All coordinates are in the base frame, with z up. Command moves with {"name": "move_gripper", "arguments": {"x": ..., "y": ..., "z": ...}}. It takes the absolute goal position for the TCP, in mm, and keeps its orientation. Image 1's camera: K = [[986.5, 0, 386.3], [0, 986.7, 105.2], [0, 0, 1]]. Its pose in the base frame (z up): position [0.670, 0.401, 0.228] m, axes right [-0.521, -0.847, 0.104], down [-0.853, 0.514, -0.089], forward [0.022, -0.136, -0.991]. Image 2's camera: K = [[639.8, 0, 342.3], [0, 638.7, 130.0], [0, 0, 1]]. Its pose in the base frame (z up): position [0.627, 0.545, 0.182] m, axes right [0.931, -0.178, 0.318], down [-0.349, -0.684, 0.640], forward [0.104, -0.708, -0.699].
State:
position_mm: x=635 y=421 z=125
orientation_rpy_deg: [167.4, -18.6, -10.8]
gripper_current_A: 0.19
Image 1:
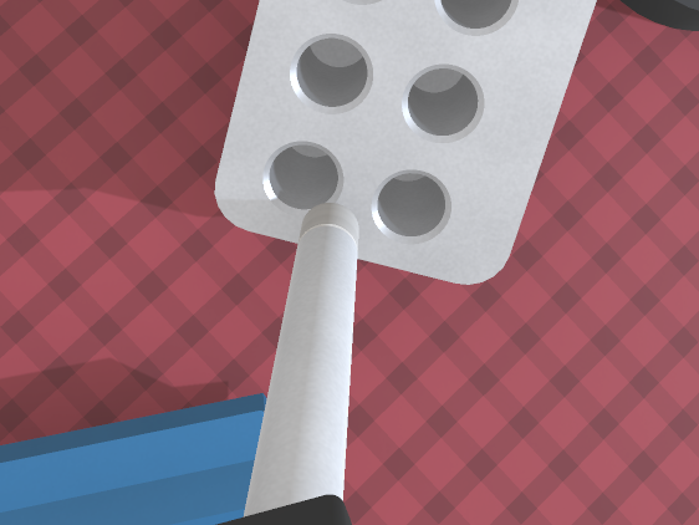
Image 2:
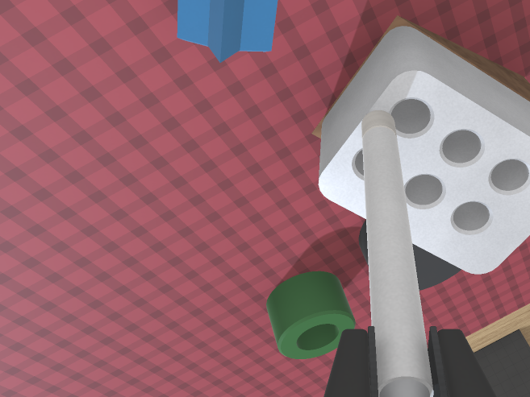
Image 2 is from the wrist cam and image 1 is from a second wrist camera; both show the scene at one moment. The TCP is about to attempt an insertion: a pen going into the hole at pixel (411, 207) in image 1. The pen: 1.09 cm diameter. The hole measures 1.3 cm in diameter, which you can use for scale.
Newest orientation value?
[167.4, -18.6, -10.8]
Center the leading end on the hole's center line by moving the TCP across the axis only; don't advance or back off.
{"name": "move_gripper", "arguments": {"x": 630, "y": 406, "z": 128}}
